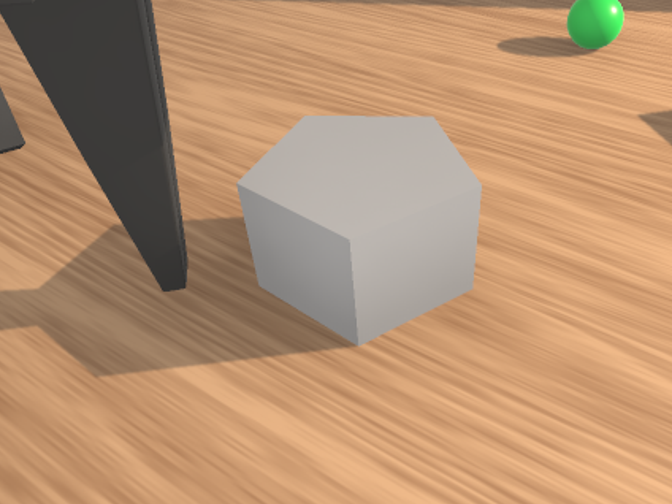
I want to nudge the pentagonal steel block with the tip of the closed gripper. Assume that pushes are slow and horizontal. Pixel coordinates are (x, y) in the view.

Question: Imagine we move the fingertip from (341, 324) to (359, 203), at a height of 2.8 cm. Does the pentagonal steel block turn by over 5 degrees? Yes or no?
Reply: No
